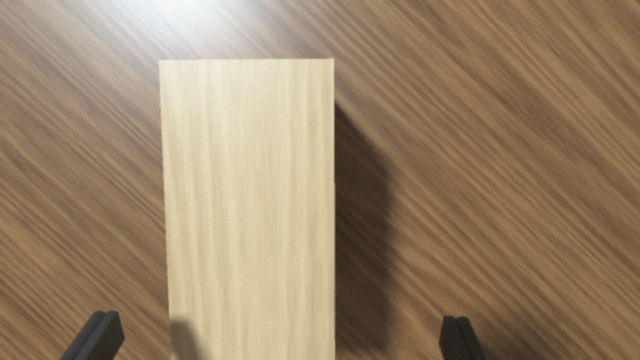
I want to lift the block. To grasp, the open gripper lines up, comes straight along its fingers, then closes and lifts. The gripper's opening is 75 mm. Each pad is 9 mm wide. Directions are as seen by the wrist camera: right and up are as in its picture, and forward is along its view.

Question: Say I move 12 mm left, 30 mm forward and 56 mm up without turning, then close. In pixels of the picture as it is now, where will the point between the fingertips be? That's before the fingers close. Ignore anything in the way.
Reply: (253, 111)

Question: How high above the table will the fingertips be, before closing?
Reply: 54 mm

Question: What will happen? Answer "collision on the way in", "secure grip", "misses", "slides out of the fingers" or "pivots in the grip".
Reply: secure grip
